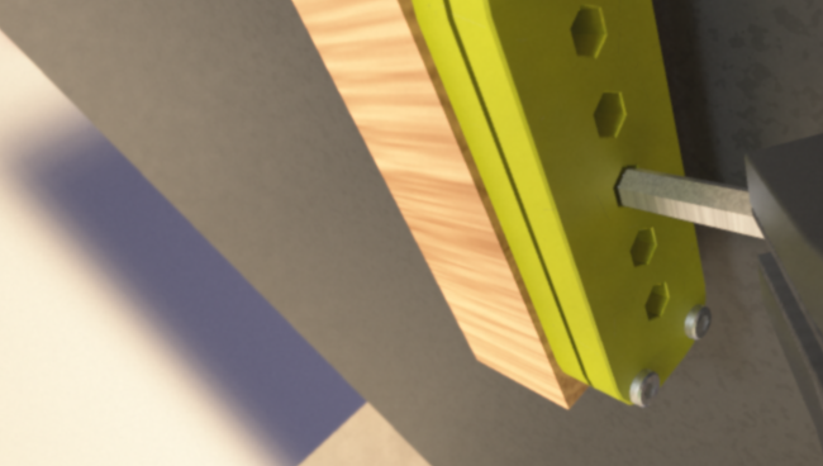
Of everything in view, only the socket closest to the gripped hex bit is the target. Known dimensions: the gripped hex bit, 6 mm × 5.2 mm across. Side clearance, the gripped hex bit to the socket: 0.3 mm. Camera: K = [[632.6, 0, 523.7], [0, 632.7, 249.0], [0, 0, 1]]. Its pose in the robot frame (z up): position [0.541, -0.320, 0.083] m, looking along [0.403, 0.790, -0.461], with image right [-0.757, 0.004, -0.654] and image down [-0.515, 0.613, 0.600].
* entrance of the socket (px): [628, 186]
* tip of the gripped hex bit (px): [629, 186]
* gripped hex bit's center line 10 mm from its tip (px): [688, 198]
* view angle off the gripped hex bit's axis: 55°
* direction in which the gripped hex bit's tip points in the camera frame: [-0.69, -0.24, 0.68]

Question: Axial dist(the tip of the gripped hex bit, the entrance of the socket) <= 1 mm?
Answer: yes
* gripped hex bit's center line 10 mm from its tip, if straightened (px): [688, 198]

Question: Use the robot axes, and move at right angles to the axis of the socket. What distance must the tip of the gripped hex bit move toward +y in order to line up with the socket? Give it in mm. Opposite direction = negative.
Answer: 0.0

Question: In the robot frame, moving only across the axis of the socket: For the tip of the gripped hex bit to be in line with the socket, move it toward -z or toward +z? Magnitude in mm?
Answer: 0.0 mm

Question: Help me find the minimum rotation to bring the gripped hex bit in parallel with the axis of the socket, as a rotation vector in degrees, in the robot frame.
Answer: [0, 0, 0]

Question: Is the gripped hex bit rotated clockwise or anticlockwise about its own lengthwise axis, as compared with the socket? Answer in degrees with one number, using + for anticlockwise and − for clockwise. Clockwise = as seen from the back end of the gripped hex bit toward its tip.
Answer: 0

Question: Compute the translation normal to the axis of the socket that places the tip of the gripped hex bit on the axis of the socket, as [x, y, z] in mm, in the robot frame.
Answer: [0.0, 0.0, 0.0]

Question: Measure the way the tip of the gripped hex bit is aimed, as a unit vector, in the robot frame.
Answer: [0.92, 0.39, 0.00]
